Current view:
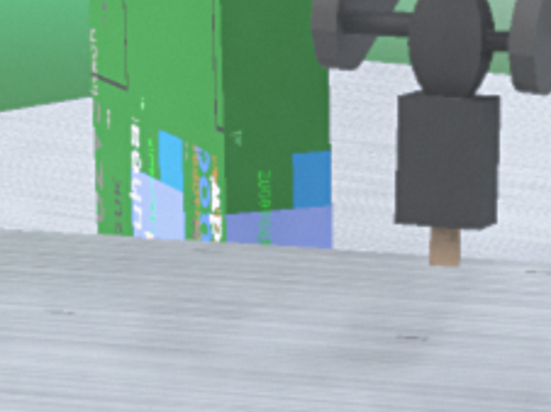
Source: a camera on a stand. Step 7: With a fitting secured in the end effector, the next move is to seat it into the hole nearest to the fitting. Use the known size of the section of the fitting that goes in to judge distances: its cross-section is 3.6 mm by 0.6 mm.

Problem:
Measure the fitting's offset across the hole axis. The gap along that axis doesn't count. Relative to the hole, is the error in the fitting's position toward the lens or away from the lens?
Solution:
Toward the lens
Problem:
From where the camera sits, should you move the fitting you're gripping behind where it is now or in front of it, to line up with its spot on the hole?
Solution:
Behind
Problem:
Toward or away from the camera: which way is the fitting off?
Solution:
Toward the camera
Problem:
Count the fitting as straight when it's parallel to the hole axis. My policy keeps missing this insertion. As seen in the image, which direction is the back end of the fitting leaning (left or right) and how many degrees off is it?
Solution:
Right, 3 degrees
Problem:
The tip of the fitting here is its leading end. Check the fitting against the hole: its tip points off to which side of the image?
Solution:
Left
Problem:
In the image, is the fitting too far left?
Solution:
No
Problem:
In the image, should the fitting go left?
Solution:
Yes
